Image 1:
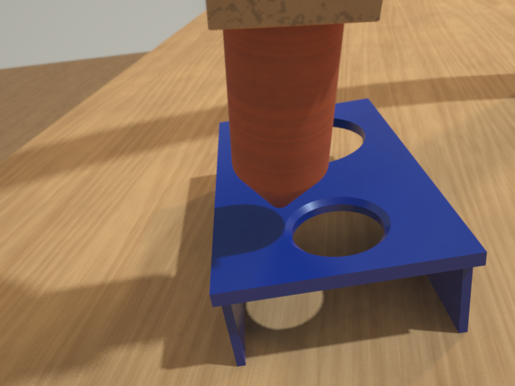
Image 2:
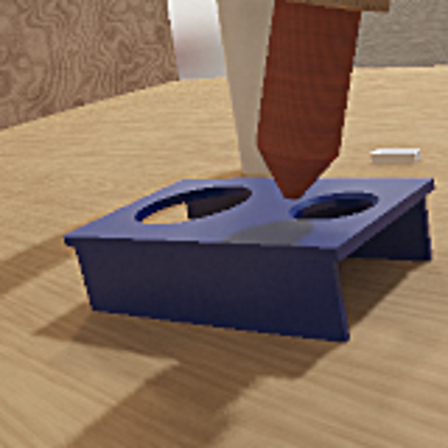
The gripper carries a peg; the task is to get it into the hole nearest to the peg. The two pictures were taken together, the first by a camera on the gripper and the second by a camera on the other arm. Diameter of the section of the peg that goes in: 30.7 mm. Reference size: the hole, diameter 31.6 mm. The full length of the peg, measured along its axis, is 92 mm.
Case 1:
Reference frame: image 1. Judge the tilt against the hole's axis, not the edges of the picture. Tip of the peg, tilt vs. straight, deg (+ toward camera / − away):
-13.5°
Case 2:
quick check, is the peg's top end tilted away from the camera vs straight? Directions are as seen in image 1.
no
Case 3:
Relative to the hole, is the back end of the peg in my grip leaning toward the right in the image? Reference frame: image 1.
Yes
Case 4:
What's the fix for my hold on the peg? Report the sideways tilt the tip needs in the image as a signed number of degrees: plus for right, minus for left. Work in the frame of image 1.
8.0°
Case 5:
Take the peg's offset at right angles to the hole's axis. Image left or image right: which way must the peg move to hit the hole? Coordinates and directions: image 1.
Image right
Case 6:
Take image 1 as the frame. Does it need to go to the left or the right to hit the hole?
right
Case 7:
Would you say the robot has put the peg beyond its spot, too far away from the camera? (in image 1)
Yes
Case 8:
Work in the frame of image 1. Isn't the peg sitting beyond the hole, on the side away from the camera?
Yes
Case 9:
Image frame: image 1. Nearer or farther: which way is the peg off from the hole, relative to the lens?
Farther
